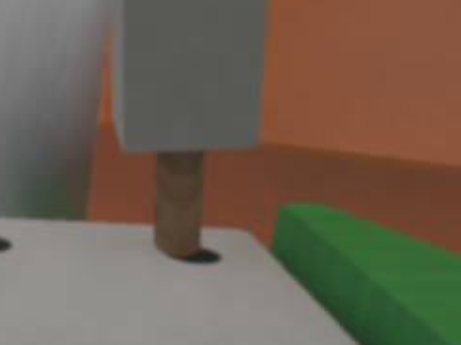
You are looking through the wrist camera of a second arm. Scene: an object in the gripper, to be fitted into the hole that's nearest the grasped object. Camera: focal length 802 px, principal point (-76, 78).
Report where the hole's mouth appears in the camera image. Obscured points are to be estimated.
(192, 254)

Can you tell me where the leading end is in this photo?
(176, 244)

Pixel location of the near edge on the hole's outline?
(191, 262)

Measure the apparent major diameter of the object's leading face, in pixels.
47 px

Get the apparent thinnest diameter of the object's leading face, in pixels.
25 px

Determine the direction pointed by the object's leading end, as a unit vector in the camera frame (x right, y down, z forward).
[0.09, 0.92, 0.37]

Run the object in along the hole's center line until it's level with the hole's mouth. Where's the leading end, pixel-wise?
(176, 250)

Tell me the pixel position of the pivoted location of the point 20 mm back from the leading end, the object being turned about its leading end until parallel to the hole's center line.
(189, 41)

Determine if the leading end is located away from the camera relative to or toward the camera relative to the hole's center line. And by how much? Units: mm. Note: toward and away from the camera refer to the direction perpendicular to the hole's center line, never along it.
0 mm

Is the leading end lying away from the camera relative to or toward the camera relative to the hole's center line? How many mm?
0 mm

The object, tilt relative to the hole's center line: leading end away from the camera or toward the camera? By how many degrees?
away, 16 degrees

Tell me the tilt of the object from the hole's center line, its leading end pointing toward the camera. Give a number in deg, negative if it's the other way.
-16
